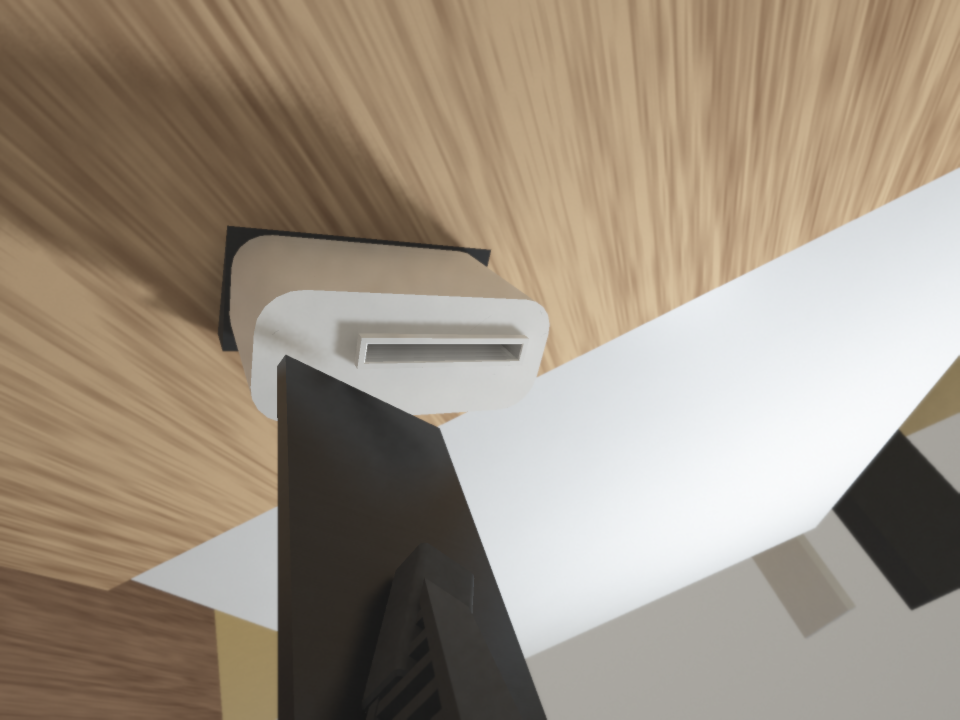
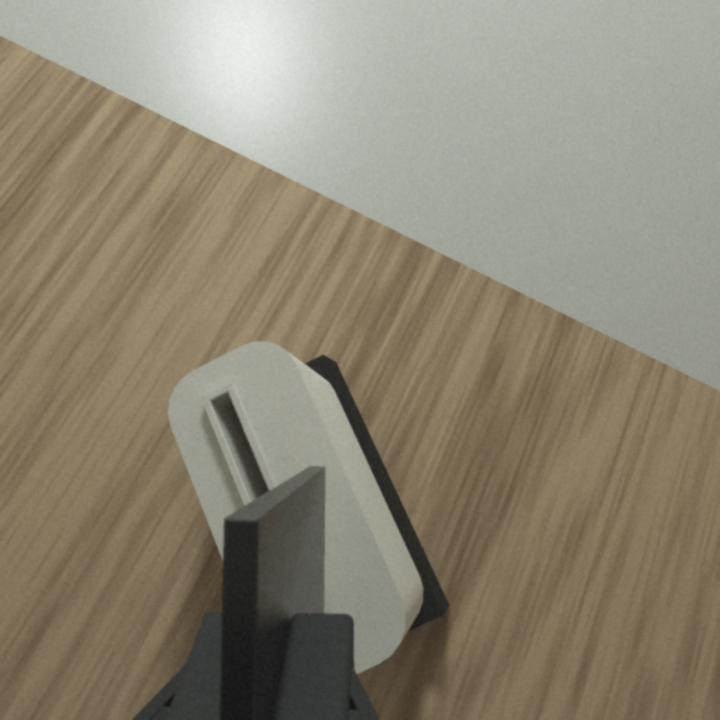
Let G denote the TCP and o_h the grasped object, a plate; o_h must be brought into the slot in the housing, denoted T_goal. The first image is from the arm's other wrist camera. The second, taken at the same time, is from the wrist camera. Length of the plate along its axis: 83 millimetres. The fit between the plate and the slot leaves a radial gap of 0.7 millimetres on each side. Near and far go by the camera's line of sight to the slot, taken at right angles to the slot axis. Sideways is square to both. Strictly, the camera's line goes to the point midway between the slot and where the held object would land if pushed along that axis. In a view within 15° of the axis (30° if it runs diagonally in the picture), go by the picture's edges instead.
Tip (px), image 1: (364, 399)
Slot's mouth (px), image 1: (449, 352)
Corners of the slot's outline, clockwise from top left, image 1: (367, 344), (522, 344), (518, 360), (365, 362)
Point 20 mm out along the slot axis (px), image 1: (483, 390)
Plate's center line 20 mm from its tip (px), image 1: (376, 454)
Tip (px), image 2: (316, 568)
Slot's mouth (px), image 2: (253, 481)
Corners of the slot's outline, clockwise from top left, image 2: (209, 401), (227, 392), (300, 567), (281, 576)
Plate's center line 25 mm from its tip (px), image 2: (303, 598)
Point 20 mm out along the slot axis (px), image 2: (221, 479)
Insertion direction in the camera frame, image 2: [0.18, 0.19, 0.97]
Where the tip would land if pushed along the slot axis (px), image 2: (325, 565)
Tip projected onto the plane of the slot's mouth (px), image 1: (355, 382)
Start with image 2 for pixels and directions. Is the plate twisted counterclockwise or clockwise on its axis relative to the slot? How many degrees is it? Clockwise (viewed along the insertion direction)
26 deg clockwise
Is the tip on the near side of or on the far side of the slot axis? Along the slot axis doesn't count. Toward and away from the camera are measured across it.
Near side
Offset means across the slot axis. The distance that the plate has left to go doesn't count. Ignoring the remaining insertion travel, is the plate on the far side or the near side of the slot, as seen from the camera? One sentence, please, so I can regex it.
It is on the near side.
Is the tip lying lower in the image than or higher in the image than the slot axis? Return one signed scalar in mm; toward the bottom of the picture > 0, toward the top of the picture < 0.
20
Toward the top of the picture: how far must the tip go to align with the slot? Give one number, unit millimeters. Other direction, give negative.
20
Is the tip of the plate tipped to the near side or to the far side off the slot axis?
Far side
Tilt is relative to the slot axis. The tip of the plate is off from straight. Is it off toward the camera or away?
away
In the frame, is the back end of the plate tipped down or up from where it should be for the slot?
down
